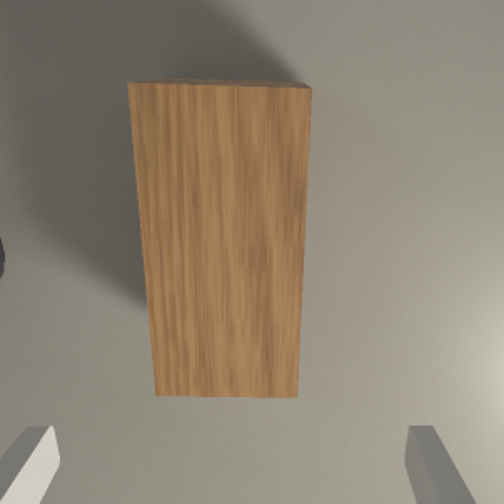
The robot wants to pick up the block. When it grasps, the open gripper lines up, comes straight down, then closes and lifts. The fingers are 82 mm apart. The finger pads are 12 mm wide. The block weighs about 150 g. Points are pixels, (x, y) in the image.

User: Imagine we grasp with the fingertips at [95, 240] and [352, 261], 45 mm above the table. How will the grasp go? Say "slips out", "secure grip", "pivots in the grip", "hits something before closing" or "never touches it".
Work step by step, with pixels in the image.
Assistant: Way in: clear.
The fingers overlap it by 4 mm from their tips.
Width at the pads: 50 mm
Once gripped, the pads press on it head-on.
Weight: about 150 g
Center of mass: [230, 237], 2 mm horizontally from the middle of where it's gripped
The pads can hold that.
Answer: secure grip
